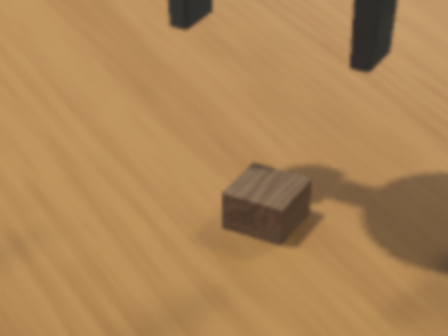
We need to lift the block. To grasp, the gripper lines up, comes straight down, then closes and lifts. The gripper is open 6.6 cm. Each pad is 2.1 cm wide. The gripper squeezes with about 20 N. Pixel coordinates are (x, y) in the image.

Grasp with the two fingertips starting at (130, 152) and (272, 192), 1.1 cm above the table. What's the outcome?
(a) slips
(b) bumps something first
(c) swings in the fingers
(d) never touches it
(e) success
b
